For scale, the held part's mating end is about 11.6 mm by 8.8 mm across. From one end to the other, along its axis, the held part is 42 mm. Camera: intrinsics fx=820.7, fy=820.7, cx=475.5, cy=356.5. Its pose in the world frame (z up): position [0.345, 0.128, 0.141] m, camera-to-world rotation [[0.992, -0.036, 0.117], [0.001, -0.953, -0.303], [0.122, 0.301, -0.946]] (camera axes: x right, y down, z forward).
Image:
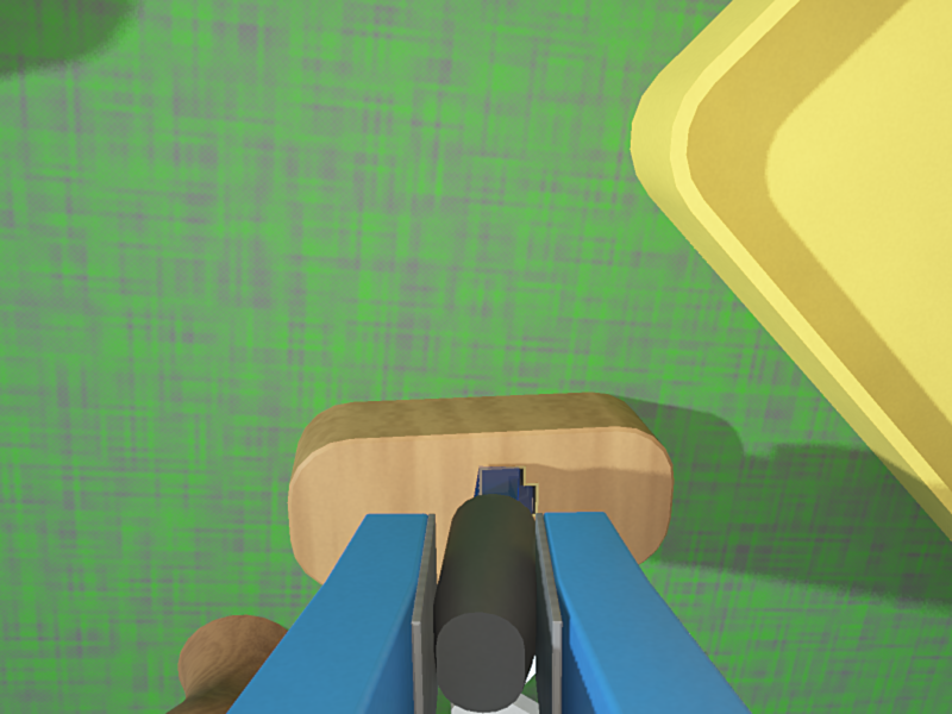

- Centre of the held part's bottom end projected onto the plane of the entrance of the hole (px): (497, 492)
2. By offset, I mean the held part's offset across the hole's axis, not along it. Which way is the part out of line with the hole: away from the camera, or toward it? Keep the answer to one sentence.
It is out of line toward the camera.
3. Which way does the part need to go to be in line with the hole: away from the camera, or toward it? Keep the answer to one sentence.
It needs to go away from the camera.
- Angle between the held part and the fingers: 6.7 degrees
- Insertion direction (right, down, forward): [-0.12, -0.30, 0.95]
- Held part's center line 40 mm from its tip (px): (481, 653)
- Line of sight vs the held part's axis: 27.5 degrees
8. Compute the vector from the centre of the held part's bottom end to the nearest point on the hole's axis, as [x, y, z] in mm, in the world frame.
[0.9, -1.7, 0.0]
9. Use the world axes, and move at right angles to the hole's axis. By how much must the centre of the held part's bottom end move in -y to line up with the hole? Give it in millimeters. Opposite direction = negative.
1.7
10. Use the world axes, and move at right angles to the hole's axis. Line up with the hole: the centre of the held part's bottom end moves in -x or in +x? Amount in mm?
+x, 0.9 mm
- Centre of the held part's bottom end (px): (499, 497)
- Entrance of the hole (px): (502, 501)
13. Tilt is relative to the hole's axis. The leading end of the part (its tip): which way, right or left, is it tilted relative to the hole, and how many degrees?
Right, 11.1°
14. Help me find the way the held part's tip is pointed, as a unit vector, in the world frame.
[0.20, 0.00, -0.98]
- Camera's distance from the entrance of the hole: 14.1 cm
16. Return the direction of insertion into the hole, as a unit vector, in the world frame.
[0.00, 0.00, -1.00]
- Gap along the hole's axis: 1.9 mm
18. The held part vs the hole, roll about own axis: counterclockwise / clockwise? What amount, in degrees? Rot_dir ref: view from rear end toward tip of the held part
Counterclockwise, 0.5 degrees
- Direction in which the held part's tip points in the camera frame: [0.08, -0.30, 0.95]
